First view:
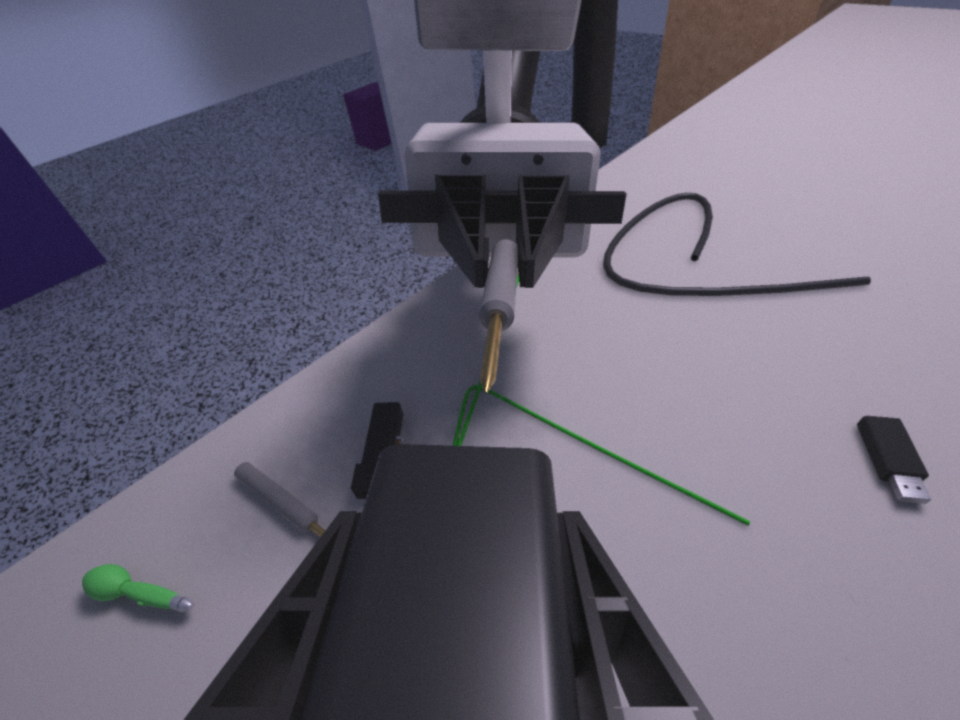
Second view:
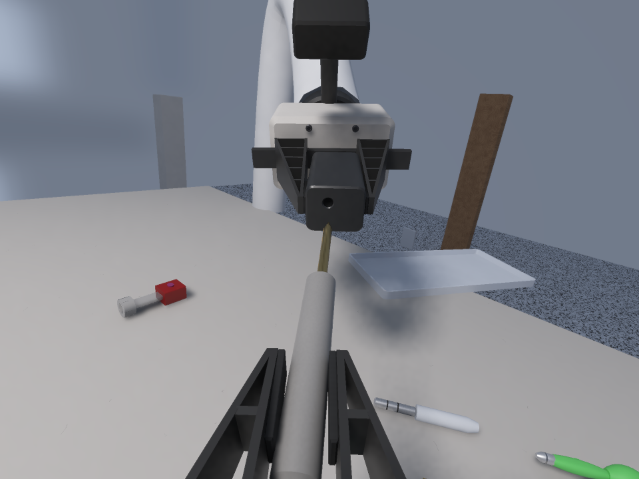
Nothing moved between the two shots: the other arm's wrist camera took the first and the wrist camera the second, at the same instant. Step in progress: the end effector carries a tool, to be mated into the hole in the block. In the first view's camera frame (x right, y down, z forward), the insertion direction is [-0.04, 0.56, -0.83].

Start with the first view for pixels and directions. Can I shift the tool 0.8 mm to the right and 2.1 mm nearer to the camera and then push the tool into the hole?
No. That move goes the wrong way. Tilt the tool's rear end 3° to the left and 2° nearer to the camera, pivoting on its tip. Shift the tool 0.8 mm to the right and 2.1 mm further from the camera. Then push it straight in.
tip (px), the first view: (485, 392)
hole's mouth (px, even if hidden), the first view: (485, 479)
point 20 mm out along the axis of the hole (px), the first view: (488, 410)
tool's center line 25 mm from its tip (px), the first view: (493, 339)
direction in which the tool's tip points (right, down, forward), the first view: [-0.09, 0.52, -0.85]
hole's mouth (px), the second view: (328, 203)
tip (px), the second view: (328, 222)
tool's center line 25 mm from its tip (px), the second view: (324, 256)
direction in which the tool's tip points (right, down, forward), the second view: [0.09, -0.58, 0.81]
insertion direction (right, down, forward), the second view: [0.05, -0.55, 0.83]
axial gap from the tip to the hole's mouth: 24.0 mm
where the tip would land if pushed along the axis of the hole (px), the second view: (329, 199)
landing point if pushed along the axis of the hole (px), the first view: (481, 471)
